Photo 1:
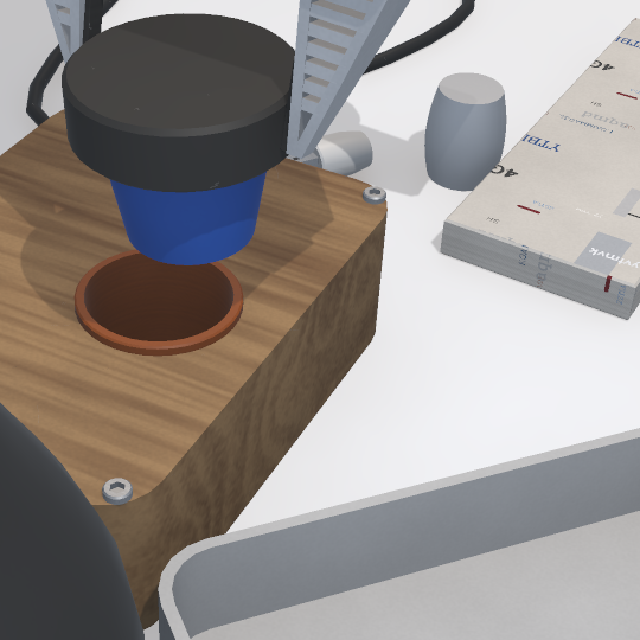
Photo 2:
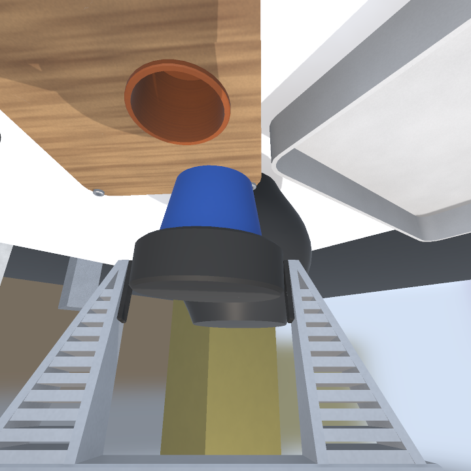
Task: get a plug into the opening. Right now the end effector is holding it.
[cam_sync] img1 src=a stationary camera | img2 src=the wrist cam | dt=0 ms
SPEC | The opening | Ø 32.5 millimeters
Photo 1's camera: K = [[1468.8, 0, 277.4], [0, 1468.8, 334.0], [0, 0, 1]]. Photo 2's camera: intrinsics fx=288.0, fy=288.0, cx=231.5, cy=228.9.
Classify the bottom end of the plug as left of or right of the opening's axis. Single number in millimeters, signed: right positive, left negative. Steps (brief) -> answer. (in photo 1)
Leading end at [191, 226], opening at [159, 294]
Gap along the axis ≈ 26.6 mm
Pushed straight in, it lands at [191, 331]
Its miss has a component of 31.8 px right
Scale that way ≈ 4.68 px/mm
Offset = 31.8 / 4.68 = 6.8 mm
Final answer: 6.8

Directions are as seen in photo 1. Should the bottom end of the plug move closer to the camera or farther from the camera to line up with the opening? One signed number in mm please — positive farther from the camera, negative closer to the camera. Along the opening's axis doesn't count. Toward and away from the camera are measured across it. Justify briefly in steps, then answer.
Photo 1: leading end at [191, 226], opening at [159, 294]
Photo 2: leading end at [214, 186], opening at [178, 111]
Let g be the gap along the axis, d the offset away from photo 1's camera, and s the offset to the right in photo 1
s ≈ 6.8 mm
In photo 1 it looks 13.4 mm out along the axis: 0.8 g + 0.6 d - 0.01 s = 13.4
In photo 2 it looks 21.1 mm out along the axis: 0.72 g - 0.44 d - 0.54 s = 21.1
Solving: g = 26.5 mm, d = -12.9 mm
Final answer: 12.9
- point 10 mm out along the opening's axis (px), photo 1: [158, 257]
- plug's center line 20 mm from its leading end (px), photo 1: [186, 141]
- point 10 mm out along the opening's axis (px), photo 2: [176, 134]
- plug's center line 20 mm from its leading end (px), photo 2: [210, 242]
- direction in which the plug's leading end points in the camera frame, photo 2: [0.03, -0.94, 0.35]
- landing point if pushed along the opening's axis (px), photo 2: [216, 125]
